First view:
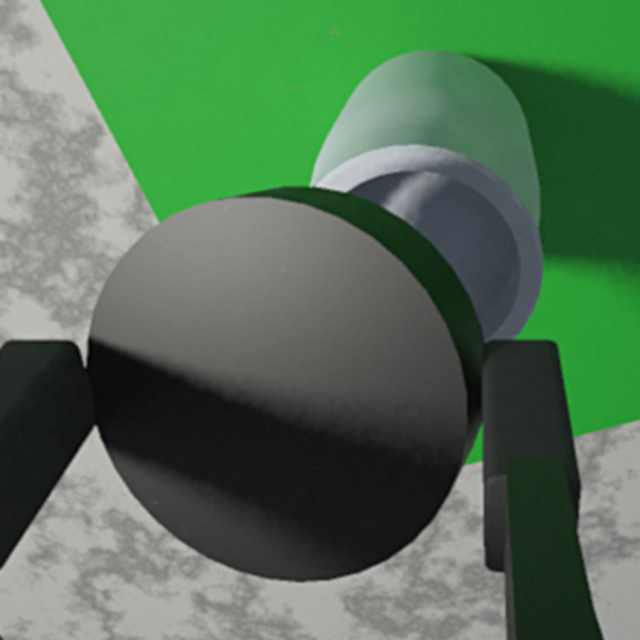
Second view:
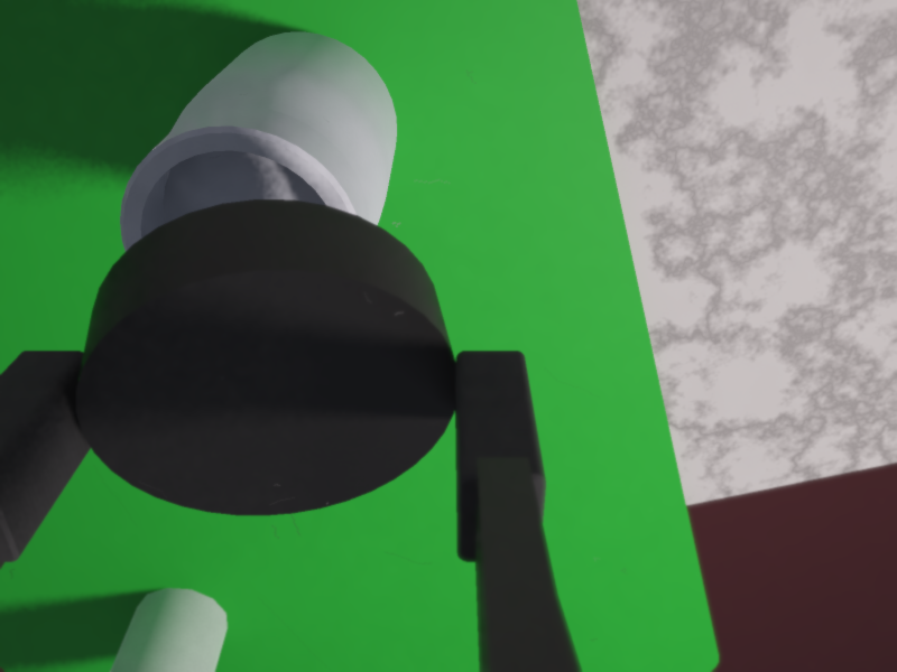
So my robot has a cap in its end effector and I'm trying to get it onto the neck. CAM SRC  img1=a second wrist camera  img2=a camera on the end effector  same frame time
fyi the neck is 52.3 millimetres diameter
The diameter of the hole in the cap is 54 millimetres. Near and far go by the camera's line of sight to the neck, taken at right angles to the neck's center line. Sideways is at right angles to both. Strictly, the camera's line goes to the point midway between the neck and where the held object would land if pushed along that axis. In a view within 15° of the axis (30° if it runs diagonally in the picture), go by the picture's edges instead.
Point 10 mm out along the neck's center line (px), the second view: (230, 268)
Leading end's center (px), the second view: (275, 339)
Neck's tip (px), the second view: (242, 247)
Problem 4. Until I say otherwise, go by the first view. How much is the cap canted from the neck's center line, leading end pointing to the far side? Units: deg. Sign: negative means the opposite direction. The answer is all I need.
10
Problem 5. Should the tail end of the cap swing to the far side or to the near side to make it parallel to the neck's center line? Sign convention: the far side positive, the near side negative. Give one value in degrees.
10
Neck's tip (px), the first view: (415, 272)
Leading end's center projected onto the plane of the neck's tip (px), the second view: (308, 247)
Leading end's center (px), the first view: (312, 366)
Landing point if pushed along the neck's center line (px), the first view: (344, 272)
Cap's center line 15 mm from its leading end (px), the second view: (278, 404)
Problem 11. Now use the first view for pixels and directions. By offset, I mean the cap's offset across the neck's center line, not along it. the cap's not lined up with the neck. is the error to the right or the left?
to the left
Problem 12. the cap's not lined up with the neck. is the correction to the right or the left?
to the right
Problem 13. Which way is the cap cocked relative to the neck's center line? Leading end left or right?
Right
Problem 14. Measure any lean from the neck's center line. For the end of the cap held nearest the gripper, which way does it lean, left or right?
left
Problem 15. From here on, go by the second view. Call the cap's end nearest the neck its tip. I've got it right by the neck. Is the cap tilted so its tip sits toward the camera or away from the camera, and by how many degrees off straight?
Tip toward the camera, 6°
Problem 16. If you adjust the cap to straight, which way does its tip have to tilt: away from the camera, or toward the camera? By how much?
Away from the camera, 6 degrees
